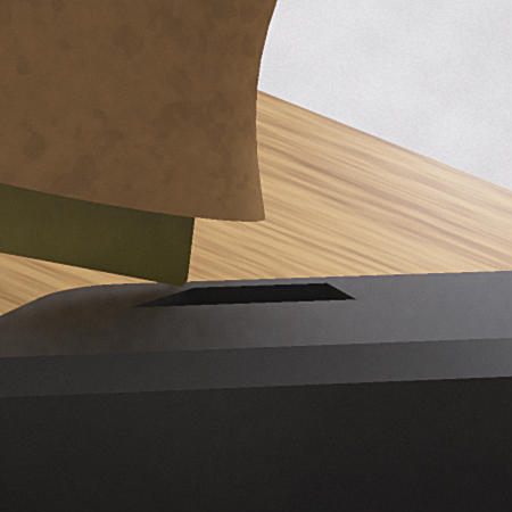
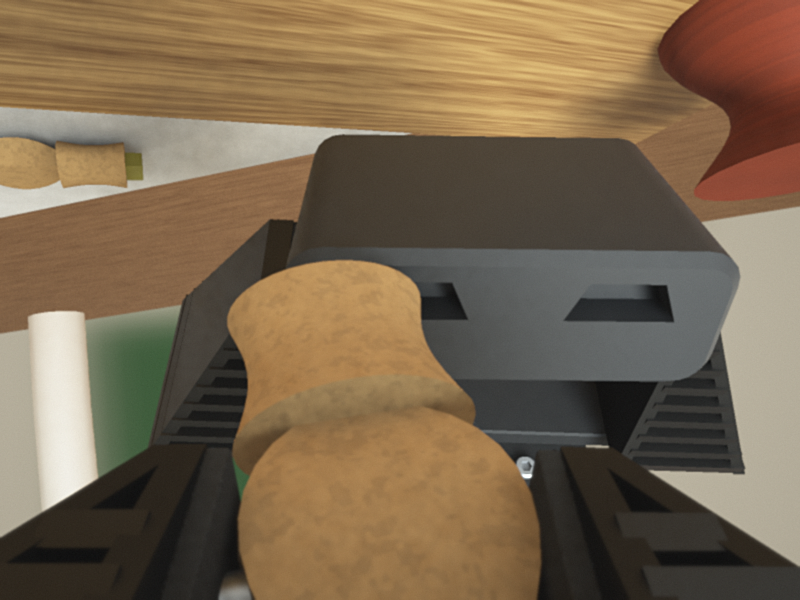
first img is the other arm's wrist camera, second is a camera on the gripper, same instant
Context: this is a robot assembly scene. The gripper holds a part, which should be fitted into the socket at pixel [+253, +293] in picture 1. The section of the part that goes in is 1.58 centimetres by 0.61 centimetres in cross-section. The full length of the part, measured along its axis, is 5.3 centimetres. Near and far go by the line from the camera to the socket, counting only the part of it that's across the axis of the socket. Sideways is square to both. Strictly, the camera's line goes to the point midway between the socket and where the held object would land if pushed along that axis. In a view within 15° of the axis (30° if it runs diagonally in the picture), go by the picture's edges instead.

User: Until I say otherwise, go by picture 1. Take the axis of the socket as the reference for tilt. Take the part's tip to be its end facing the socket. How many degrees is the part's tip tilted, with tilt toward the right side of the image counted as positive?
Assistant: -13°

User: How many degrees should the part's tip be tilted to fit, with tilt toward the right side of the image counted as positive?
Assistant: 13°

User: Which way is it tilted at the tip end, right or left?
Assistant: left

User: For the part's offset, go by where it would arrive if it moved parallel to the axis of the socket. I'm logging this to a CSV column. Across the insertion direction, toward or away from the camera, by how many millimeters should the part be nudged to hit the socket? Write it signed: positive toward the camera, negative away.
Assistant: 7.4

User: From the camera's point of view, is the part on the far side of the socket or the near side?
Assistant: The far side

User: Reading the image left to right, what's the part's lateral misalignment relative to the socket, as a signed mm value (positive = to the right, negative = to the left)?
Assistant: -11.1 mm

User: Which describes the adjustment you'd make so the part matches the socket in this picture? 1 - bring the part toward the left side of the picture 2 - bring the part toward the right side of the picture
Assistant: 2
